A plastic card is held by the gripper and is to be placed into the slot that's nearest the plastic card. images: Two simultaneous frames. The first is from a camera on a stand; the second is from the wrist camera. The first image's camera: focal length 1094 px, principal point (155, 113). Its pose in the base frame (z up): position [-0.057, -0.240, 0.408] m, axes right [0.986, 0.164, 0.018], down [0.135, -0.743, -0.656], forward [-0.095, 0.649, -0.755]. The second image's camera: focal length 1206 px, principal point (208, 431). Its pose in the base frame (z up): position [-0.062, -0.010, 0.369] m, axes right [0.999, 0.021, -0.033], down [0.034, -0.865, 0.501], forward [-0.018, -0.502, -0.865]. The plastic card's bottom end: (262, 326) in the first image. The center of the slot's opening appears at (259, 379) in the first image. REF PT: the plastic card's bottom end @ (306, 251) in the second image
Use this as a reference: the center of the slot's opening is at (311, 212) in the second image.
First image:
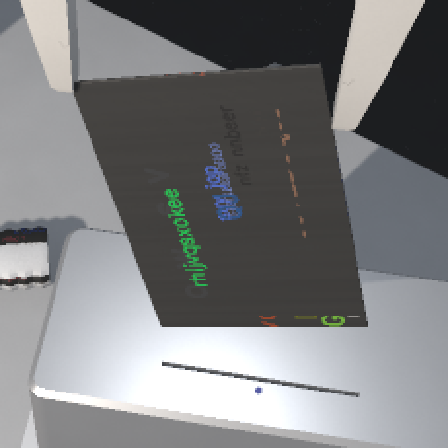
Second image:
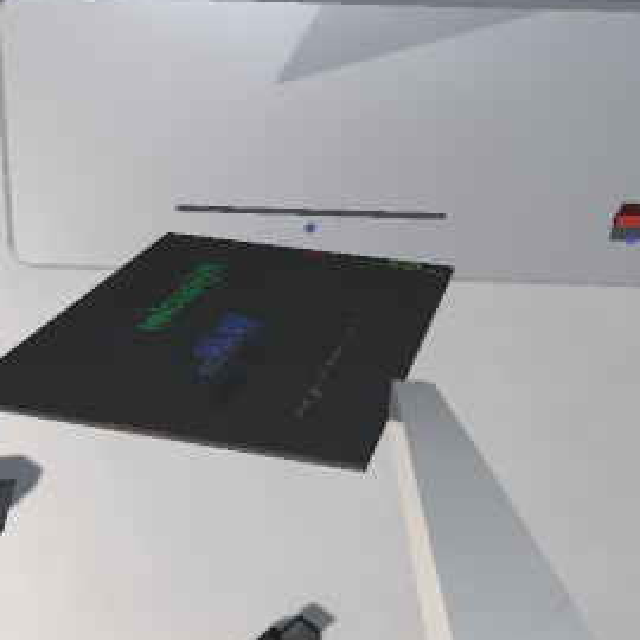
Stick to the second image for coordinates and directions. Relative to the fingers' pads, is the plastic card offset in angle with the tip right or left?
Right

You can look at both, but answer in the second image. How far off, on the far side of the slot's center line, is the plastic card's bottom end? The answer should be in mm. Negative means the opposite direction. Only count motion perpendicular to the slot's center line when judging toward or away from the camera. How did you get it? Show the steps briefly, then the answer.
The second image: tip at (306, 251), slot at (311, 212)
The first image: tip at (262, 326), slot at (259, 379)
Let g be the gap along the axis, d the offset away from the second image's camera, and s the offset to the right in the second image
s ≈ -1.6 mm
In the second image it looks 6.8 mm out along the axis: 0.34 g + 0.94 d + 0.01 s = 6.8
In the first image it looks 13.0 mm out along the axis: 0.47 g - 0.86 d + 0.2 s = 13.0
Solving: g = 25.0 mm, d = -1.8 mm
=> -1.8

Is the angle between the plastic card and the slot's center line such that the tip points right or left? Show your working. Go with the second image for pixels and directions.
Tip at (306, 251)
50 mm back along its center line: (230, 338)
If it were straight, that would be at (319, 376)
The difference has a component of 84.3 px left
At about 6.75 px/mm, that's 84.3 / 6.75 = 12.5 mm
Its back end leans asin(12.5 / 50) = 14° that way, so its tip points right
=> Right

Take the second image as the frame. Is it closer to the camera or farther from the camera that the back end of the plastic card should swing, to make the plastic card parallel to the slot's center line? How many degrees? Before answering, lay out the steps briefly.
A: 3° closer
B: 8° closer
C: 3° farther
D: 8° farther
Tip at (306, 251)
50 mm back along its center line: (230, 338)
If it were straight, that would be at (319, 376)
The difference has a component of 41.4 px closer to the camera
At about 6.05 px/mm, that's 41.4 / 6.05 = 6.8 mm
Its back end leans asin(6.8 / 50) = 8° that way, so its tip points farther from the camera
=> D

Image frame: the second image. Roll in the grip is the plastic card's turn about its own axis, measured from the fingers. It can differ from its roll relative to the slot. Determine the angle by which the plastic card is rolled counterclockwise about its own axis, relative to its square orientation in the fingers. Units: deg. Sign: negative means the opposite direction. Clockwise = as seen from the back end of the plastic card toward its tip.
-1
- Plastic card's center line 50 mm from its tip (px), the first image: (224, 192)
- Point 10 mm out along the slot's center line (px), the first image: (263, 361)
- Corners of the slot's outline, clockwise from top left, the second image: (181, 205), (441, 213), (440, 219), (181, 211)
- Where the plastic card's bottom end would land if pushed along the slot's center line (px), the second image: (302, 204)
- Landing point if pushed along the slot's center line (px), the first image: (253, 373)
